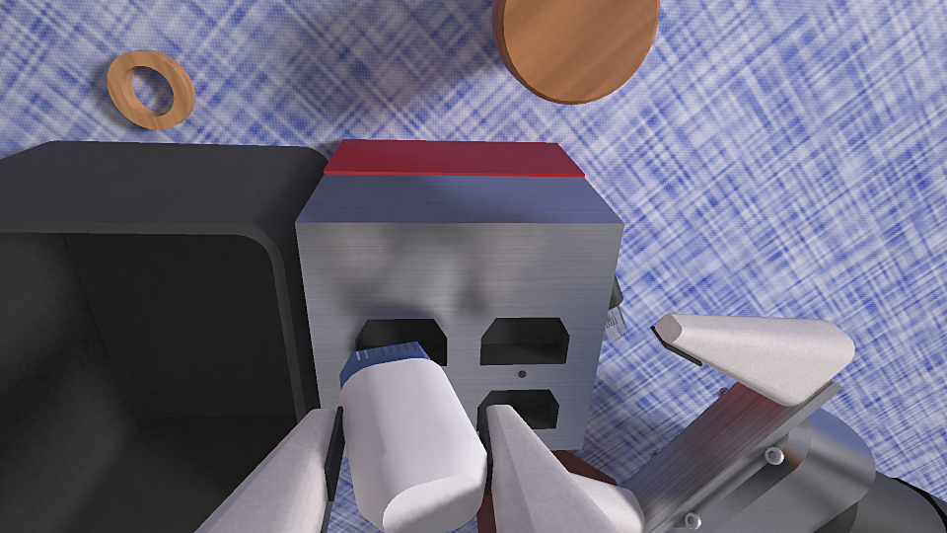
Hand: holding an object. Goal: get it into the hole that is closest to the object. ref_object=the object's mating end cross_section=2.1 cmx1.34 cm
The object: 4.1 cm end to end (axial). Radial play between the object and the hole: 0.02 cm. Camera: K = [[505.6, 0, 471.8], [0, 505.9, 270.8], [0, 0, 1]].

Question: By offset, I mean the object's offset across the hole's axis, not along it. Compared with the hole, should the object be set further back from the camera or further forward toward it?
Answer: Further forward

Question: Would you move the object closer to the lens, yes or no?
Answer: Yes

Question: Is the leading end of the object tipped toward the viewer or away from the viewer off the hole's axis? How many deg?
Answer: 6.6 degrees away

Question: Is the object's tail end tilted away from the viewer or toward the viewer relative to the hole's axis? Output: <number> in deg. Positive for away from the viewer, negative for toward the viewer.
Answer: -6.6

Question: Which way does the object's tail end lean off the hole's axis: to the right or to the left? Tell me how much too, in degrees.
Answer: 14.8 degrees right

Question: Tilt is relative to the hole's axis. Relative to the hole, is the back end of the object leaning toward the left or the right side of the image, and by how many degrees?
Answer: Toward the right side, 14.8 degrees

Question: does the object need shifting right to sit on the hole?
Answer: yes

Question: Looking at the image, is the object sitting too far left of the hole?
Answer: Yes

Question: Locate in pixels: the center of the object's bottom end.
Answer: (386, 370)

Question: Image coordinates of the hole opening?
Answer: (401, 343)

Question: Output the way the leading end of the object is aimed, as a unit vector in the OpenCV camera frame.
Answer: [-0.34, -0.38, 0.86]

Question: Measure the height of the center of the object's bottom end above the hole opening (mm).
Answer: 3.9

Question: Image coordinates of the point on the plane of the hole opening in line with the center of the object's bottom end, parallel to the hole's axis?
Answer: (387, 360)

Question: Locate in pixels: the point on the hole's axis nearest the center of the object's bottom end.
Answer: (400, 353)

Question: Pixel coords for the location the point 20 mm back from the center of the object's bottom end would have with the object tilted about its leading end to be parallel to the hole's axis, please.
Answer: (378, 436)

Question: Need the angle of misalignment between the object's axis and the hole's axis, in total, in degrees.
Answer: 16.2
